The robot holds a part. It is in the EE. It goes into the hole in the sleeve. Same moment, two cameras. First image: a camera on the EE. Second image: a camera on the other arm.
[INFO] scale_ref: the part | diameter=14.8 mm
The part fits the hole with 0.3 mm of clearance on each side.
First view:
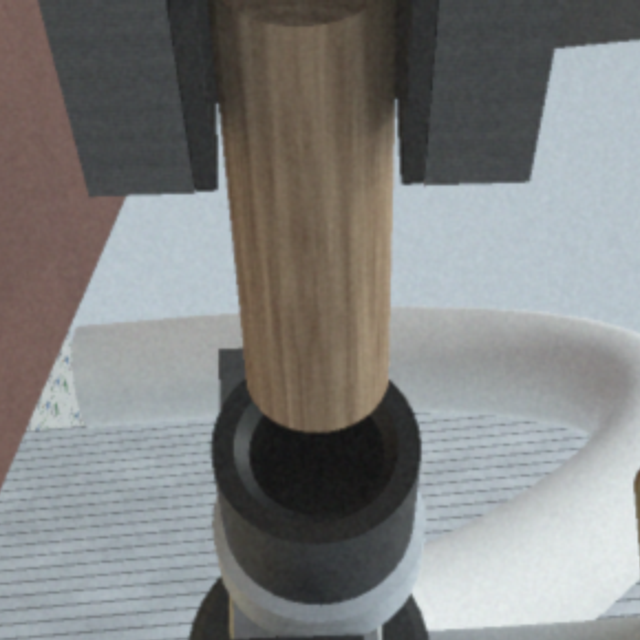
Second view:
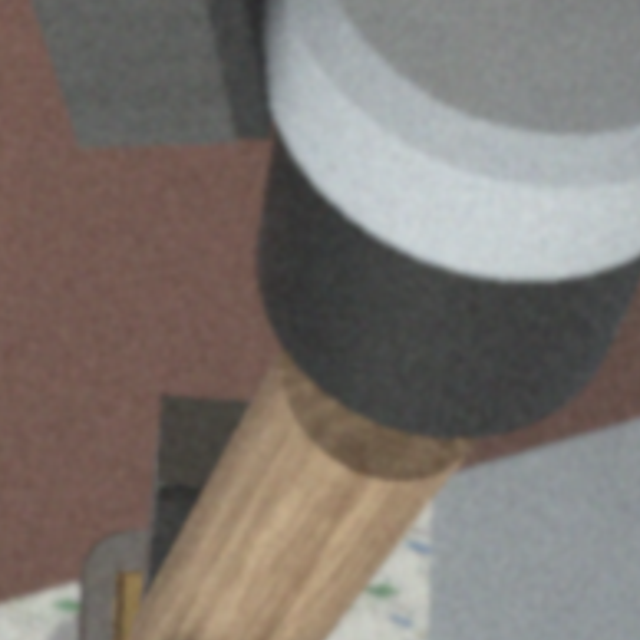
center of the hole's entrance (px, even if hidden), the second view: [440, 273]
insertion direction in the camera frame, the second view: [0.19, -0.33, -0.92]
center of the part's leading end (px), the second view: [385, 383]
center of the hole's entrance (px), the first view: [316, 446]
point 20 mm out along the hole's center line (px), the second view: [396, 419]
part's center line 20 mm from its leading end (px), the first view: [312, 241]
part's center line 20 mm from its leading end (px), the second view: [307, 503]
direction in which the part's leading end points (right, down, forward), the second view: [0.34, -0.32, -0.88]
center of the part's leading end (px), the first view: [317, 373]
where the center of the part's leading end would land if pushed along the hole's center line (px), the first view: [319, 433]
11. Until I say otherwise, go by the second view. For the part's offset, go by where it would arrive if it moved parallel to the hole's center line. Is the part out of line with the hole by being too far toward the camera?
Yes
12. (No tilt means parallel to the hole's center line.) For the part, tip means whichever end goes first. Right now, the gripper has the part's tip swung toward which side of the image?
Right
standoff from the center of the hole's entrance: 14.2 mm
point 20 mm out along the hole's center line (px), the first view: [312, 360]
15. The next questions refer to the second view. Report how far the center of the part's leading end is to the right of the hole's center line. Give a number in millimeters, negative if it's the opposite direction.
-1.5
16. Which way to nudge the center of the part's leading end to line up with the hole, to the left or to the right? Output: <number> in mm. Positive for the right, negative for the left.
1.5
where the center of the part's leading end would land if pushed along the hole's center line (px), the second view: [415, 276]
